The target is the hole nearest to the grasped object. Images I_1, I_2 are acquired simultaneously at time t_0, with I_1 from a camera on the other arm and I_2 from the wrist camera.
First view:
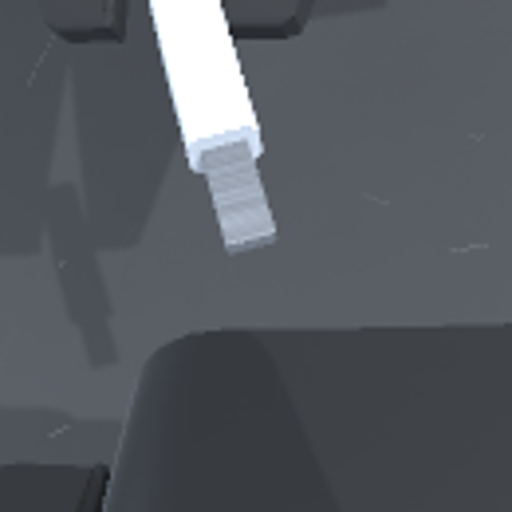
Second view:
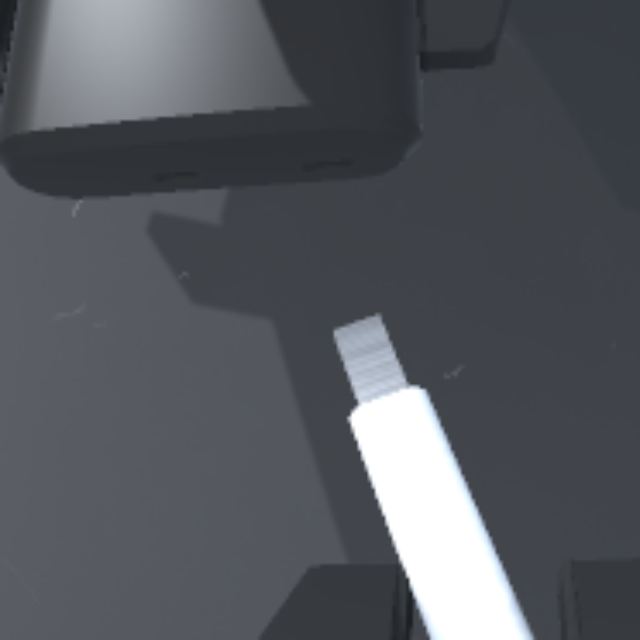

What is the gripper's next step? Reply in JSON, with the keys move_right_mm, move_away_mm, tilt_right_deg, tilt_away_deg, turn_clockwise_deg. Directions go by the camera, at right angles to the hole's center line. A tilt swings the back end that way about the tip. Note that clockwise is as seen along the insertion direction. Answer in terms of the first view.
{"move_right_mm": 3.9, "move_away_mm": 2.6, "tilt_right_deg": 24, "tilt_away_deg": 21, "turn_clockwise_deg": 0}
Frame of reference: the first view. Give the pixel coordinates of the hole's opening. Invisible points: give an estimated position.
(270, 415)
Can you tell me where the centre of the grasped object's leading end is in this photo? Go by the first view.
(252, 243)
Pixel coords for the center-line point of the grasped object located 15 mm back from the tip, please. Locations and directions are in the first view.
(214, 113)
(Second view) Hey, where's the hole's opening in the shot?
(328, 166)
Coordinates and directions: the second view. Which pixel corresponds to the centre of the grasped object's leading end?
(357, 327)
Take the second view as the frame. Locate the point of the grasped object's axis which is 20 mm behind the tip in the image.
(427, 506)
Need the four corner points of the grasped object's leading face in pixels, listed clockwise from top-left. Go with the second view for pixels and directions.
(332, 330), (378, 313), (382, 325), (336, 341)
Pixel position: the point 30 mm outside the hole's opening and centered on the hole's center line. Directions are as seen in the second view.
(333, 460)
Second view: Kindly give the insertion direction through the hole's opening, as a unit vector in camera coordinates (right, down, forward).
[-0.05, -0.96, 0.27]
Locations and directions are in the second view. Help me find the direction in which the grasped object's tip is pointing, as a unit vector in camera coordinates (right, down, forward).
[-0.35, -0.69, 0.63]
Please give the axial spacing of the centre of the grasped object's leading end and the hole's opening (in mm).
18.0
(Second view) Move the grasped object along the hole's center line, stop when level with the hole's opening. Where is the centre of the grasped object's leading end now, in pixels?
(354, 151)
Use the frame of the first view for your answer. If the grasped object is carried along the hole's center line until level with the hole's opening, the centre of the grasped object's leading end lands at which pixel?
(224, 384)
